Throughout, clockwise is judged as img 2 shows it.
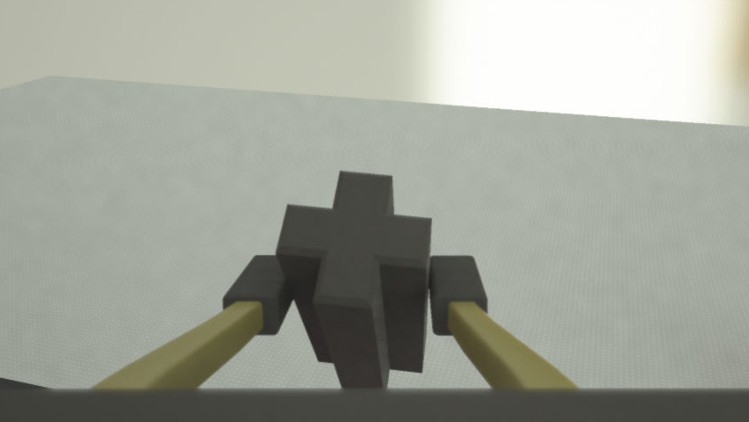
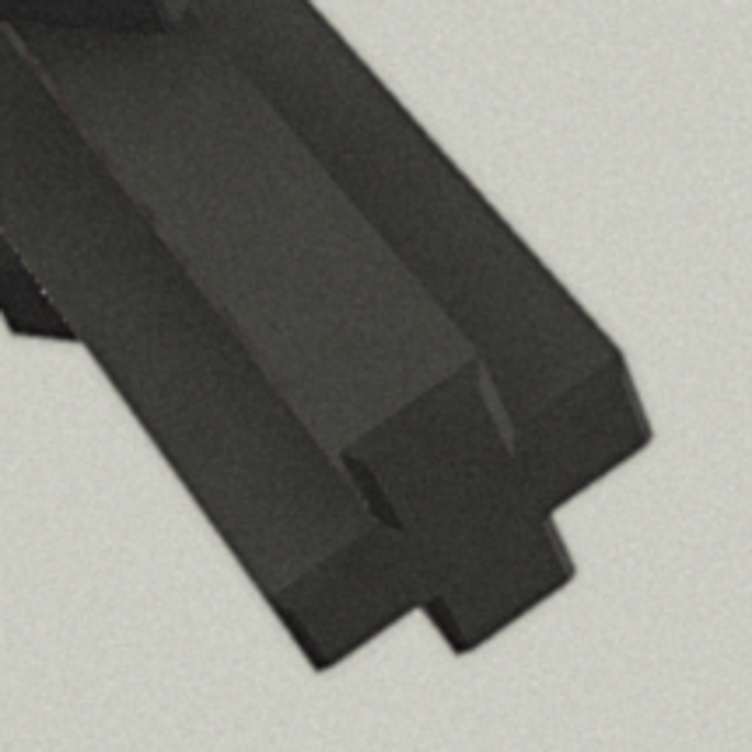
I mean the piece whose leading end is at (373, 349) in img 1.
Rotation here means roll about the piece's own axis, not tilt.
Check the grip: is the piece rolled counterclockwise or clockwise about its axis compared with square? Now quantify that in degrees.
6 degrees counterclockwise

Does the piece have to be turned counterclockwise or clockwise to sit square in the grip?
clockwise

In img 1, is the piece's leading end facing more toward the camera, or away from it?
away
